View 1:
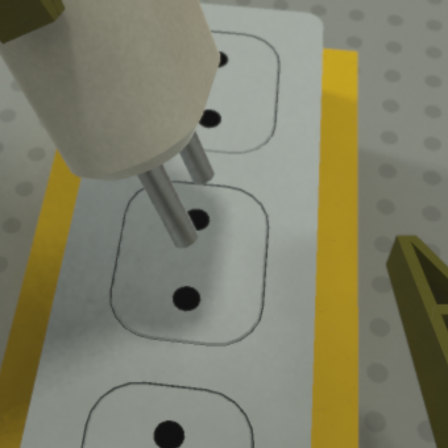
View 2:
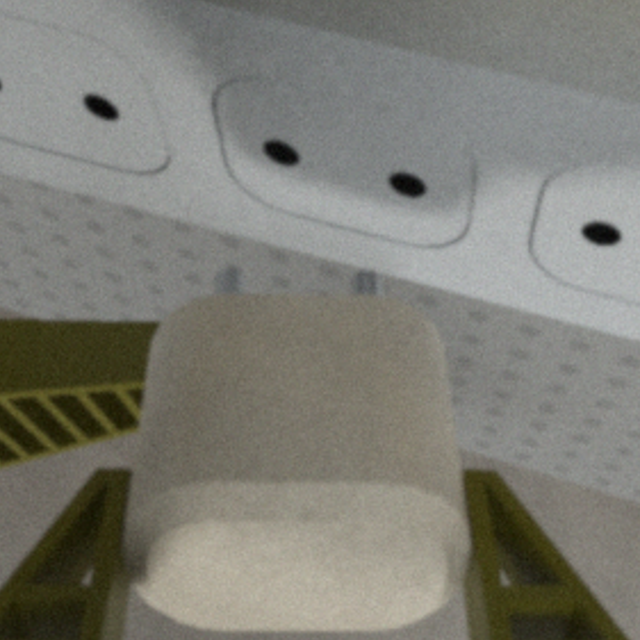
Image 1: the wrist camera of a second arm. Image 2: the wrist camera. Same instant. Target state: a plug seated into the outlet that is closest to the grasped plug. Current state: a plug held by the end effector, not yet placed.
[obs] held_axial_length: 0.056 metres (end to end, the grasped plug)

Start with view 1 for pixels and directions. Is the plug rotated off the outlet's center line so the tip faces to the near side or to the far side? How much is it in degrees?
Near side, 22°
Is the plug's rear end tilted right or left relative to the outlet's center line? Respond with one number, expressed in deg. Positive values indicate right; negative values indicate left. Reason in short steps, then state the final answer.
Tip at (196, 209)
30 mm back along its center line: (120, 53)
If it were straight, that would be at (204, 82)
The difference has a component of 89.6 px left
At about 6.85 px/mm, that's 89.6 / 6.85 = 13.1 mm
Its rear end leans asin(13.1 / 30) = 26° that way, so its tip points right
Answer: -26
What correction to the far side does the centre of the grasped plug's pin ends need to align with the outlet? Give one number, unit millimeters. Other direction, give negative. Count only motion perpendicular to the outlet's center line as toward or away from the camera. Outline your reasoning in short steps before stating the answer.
View 1: tip at (196, 209), outlet at (191, 257)
View 2: tip at (297, 280), outlet at (343, 169)
Let g be the gap along the axis, d the offset away from view 1's camera, and s the offset to the right in view 1
s ≈ 0.4 mm
In view 1 it looks 8.8 mm out along the axis: 0.52 g + 0.86 d = 8.8
In view 2 it looks 15.8 mm out along the axis: 0.84 g - 0.16 d + 0.52 s = 15.8
Solving: g = 18.4 mm, d = -0.9 mm
Answer: +0.9
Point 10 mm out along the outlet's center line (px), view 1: (193, 230)
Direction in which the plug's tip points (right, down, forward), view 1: [0.41, 0.70, 0.59]
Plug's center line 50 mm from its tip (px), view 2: (297, 536)
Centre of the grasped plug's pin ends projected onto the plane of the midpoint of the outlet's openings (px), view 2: (338, 169)
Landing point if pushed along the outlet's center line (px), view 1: (193, 261)
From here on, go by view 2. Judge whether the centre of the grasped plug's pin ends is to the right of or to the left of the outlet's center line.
Left
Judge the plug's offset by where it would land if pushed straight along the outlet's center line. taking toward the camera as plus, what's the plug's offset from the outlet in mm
-0.6 mm
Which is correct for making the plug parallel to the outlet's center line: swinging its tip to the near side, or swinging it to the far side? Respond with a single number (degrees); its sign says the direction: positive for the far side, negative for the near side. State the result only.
-32
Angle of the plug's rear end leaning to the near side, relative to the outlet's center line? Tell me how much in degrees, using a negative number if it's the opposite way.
+32
